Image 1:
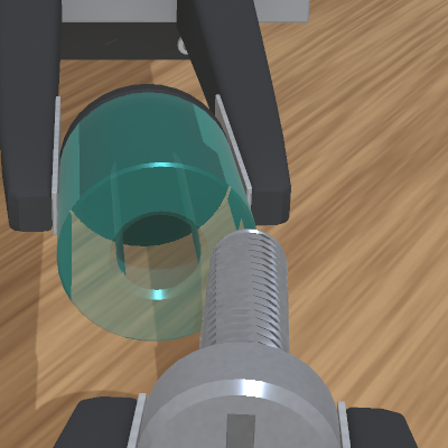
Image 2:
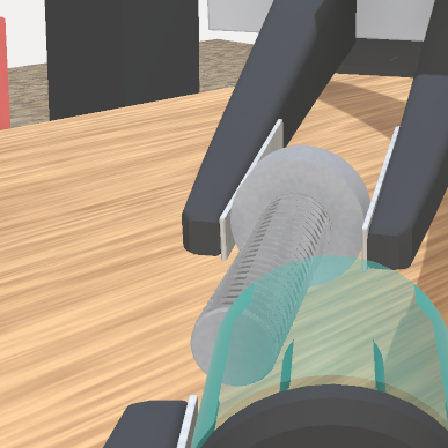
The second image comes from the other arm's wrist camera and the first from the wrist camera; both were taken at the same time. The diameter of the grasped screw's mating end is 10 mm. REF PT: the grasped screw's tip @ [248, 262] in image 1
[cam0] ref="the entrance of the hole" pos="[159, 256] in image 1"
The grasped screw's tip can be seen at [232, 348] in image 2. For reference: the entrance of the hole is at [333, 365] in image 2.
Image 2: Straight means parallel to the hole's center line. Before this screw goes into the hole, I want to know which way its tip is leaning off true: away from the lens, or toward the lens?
Away from the lens
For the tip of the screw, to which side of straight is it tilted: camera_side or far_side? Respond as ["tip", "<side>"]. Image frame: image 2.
["tip", "far_side"]
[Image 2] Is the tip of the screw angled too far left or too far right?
Too far left
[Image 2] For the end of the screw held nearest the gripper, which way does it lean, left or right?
right
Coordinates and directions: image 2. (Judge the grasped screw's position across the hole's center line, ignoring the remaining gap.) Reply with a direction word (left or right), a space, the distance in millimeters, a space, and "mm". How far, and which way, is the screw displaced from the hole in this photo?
left 11.0 mm
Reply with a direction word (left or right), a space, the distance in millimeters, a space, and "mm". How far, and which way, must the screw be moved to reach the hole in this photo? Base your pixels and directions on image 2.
right 11.0 mm
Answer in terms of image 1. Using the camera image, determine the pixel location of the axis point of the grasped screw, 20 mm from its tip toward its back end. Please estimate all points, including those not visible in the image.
[244, 344]
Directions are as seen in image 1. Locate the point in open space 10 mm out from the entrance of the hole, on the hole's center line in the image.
[165, 296]
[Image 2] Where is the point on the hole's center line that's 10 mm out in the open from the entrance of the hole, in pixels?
[333, 323]
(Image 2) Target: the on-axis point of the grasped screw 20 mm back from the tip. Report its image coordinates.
[272, 271]
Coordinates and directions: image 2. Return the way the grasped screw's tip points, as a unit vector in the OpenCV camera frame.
[-0.14, 0.31, -0.94]
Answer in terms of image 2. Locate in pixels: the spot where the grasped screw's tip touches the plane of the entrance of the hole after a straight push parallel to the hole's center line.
[229, 361]
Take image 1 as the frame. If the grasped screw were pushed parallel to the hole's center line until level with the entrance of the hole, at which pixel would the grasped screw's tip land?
[245, 251]
